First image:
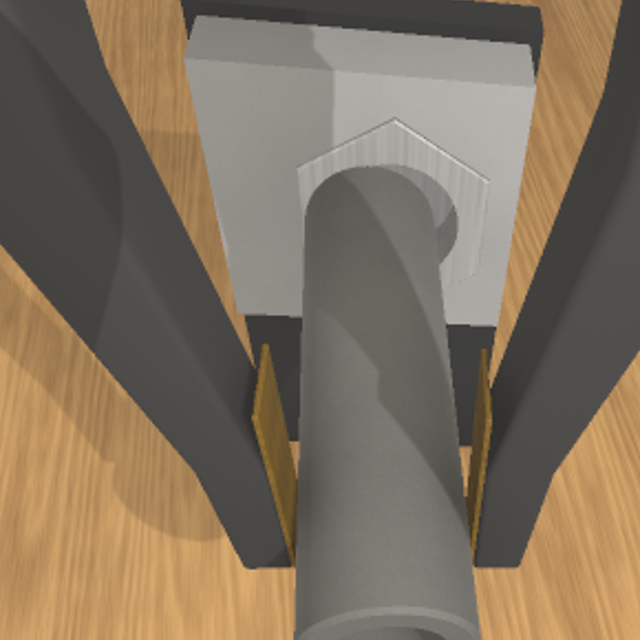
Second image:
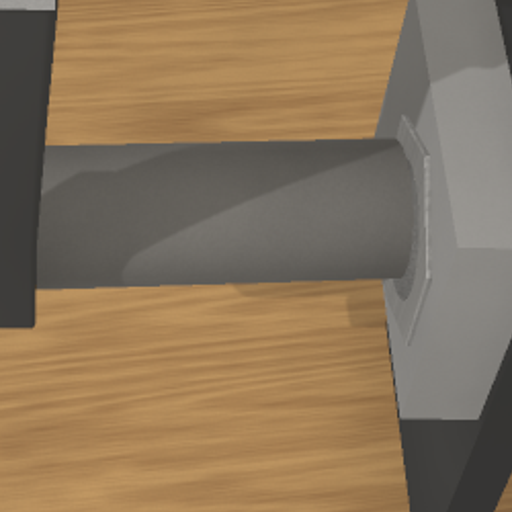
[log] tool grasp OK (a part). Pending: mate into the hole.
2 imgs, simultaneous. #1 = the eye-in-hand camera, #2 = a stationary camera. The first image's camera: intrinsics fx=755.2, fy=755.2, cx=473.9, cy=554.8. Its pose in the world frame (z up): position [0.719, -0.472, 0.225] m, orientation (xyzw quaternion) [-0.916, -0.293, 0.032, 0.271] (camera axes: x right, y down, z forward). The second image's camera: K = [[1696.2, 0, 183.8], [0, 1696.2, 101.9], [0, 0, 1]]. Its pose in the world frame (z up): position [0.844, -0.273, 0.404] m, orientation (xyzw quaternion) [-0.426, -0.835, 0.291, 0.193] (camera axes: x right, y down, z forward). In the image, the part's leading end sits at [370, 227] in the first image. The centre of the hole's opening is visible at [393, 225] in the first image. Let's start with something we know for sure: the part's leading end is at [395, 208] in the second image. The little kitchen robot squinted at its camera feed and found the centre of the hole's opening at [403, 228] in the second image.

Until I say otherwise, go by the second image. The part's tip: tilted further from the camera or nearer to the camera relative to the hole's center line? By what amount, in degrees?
Further, 2°
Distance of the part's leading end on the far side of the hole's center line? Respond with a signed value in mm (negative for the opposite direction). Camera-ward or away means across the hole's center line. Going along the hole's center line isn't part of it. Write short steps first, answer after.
The second image: tip at [395, 208], hole at [403, 228]
The first image: tip at [370, 227], hole at [393, 225]
Let g be the gap along the axis, d the offset away from the second image's camera, and s the offset downward in the second image
s ≈ -4.5 mm
In the second image it looks 1.7 mm out along the axis: 0.98 g + 0.21 d = 1.7
In the first image it looks -5.7 mm across the axis (right is positive): -0.59 d + 0.81 s = -5.7
Solving: g = 1.0 mm, d = 3.5 mm
=> 3.5
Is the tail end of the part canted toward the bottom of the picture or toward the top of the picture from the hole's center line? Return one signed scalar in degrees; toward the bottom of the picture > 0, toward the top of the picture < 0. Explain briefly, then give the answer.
Tip at [395, 208]
50 mm back along its center line: [172, 214]
If it were straight, that would be at [171, 203]
The difference has a component of 10.2 px toward the bottom of the picture
At about 4.56 px/mm, that's 10.2 / 4.56 = 2.2 mm
Its tail end leans asin(2.2 / 50) = 3° that way, so its tip points toward the top of the picture
=> 3
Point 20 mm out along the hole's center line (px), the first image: [392, 280]
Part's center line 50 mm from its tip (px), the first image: [377, 378]
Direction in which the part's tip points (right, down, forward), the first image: [-0.10, -0.86, 0.51]
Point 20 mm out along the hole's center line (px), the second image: [313, 227]
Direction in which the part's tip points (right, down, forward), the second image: [0.99, -0.02, 0.12]
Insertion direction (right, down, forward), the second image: [1.00, 0.02, 0.08]
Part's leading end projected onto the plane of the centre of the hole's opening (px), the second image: [400, 208]
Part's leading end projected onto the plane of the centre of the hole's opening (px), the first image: [370, 224]
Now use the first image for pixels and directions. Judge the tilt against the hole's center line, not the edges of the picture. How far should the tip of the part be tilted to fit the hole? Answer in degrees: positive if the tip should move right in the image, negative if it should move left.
+3°
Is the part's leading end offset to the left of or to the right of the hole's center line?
Left
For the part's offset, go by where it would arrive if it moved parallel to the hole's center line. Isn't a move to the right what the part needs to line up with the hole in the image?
Yes
